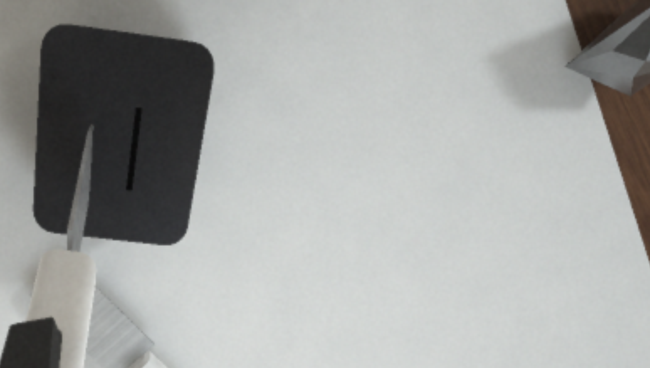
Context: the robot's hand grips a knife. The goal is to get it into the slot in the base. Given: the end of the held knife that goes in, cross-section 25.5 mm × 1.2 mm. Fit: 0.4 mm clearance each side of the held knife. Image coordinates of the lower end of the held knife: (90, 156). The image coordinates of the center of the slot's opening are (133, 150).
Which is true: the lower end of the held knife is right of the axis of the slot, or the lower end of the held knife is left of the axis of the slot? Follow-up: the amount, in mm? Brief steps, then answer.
Tip at (90, 156), slot at (133, 150)
Gap along the axis ≈ 5.6 mm
Pushed straight in, it lands at (91, 153)
Its miss has a component of 42.9 px left
Scale that way ≈ 3.01 px/mm
Offset = 42.9 / 3.01 = 14.3 mm
So: left, 14.3 mm
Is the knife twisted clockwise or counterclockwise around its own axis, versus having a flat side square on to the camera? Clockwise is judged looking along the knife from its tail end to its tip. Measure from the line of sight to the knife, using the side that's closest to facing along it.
counterclockwise
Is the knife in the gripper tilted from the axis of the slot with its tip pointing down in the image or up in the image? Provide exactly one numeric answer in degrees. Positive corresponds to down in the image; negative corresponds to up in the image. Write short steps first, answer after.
Tip at (90, 156)
50 mm back along its center line: (71, 253)
If it were straight, that would be at (84, 191)
The difference has a component of 65.5 px down in the image
At about 3.77 px/mm, that's 65.5 / 3.77 = 17.4 mm
Its tail end leans asin(17.4 / 50) = 20° that way, so its tip points up in the image
So: -20
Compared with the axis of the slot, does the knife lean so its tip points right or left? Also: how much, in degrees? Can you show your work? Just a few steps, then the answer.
Tip at (90, 156)
50 mm back along its center line: (71, 253)
If it were straight, that would be at (84, 191)
The difference has a component of 15.7 px left
At about 3.79 px/mm, that's 15.7 / 3.79 = 4.1 mm
Its tail end leans asin(4.1 / 50) = 5° that way, so its tip points right
So: right, 5°
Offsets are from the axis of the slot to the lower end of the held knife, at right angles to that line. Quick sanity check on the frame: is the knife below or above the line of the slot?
Below
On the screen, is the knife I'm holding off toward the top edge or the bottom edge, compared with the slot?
bottom
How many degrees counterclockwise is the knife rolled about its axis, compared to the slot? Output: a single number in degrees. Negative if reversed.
1
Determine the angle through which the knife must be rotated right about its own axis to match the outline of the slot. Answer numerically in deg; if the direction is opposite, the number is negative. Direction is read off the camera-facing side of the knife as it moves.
1
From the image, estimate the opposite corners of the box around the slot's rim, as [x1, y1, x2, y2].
[125, 107, 142, 190]
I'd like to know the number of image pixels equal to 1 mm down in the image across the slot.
3.2
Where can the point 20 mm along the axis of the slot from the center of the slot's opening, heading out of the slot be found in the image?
(135, 161)
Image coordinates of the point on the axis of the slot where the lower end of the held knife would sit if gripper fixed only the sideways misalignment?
(134, 153)
